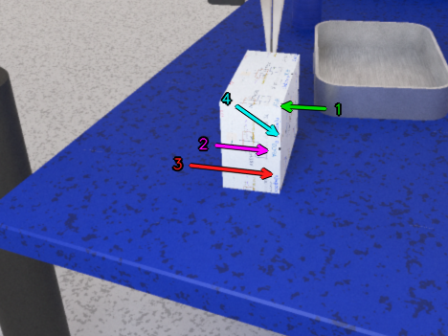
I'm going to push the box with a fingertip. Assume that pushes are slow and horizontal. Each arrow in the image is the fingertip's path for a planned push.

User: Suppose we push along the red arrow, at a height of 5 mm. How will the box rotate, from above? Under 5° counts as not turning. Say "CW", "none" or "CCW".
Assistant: CCW
